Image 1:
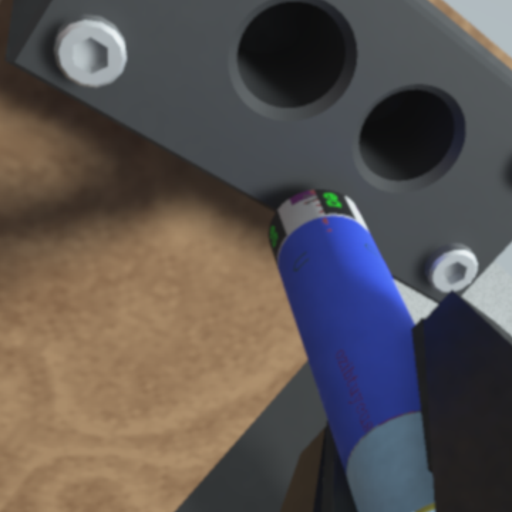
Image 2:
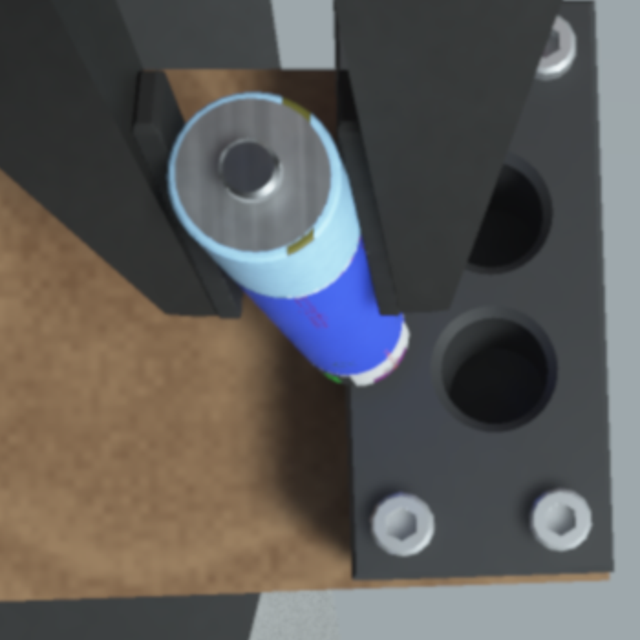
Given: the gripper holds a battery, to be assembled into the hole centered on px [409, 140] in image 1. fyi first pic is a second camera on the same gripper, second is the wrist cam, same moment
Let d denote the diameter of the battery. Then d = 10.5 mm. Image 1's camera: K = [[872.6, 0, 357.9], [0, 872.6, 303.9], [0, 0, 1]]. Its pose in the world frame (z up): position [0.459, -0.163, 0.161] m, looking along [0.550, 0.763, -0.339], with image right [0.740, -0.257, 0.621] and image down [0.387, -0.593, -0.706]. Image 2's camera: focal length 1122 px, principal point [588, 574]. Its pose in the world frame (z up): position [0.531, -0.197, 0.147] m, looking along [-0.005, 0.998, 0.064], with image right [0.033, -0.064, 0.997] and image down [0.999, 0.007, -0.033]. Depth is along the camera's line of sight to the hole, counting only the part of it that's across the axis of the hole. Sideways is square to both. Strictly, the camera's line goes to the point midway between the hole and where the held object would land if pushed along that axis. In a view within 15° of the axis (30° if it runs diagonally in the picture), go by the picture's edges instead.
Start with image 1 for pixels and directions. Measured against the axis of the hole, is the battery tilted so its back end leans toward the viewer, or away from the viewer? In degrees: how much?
0°
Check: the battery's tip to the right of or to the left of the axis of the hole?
left
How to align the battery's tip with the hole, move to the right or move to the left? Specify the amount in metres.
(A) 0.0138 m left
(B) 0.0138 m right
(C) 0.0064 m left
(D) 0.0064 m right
B
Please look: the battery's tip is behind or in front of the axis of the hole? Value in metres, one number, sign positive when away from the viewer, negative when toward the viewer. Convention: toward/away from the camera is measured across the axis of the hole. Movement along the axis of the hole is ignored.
0.0028
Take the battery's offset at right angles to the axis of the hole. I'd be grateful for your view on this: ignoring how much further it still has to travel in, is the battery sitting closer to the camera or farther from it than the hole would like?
farther
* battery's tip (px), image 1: [314, 229]
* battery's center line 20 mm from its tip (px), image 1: [361, 341]
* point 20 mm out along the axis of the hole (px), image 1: [475, 238]
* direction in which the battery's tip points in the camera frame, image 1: [-0.26, -0.59, 0.76]
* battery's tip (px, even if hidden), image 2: [356, 333]
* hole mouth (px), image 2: [494, 369]
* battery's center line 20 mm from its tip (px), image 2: [321, 280]
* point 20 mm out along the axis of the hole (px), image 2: [490, 324]
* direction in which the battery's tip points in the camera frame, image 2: [-0.06, 0.01, 1.00]
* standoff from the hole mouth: 0.0021 m
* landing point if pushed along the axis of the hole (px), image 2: [359, 338]
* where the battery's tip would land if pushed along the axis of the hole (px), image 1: [310, 219]
